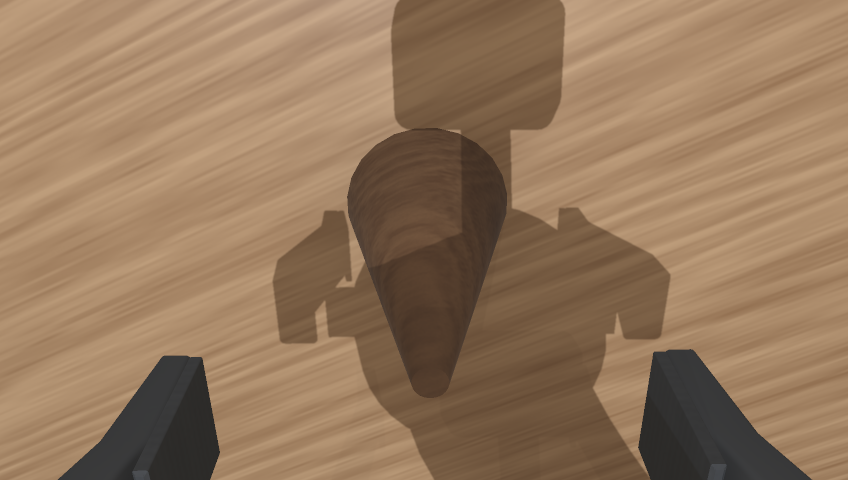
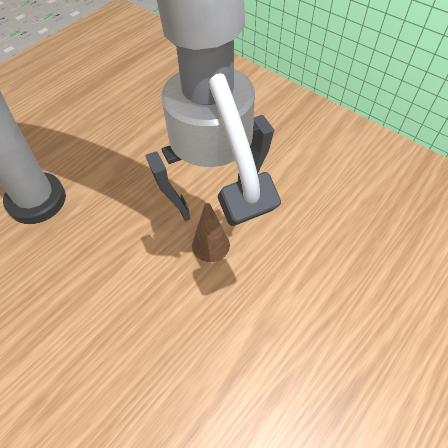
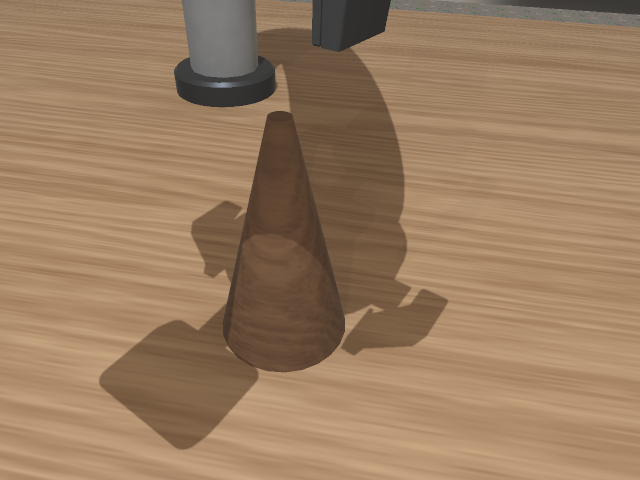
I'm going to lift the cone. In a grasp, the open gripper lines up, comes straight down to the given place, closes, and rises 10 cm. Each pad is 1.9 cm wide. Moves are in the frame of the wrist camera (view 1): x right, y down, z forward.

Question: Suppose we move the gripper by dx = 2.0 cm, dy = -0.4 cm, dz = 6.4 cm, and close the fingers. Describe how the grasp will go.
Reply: It's held firmly, and lifts cleanly.

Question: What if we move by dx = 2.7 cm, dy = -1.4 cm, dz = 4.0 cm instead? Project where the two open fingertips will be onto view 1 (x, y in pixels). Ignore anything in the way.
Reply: [394, 298] and [713, 294]

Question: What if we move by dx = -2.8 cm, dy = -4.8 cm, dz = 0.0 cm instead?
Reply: [35, 105] and [467, 99]

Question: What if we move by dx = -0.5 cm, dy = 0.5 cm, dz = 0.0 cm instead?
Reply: [180, 434] and [613, 428]

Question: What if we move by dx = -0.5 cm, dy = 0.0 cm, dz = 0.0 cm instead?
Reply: [182, 405] and [615, 400]

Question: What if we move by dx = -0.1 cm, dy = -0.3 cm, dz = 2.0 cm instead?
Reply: [238, 366] and [605, 362]
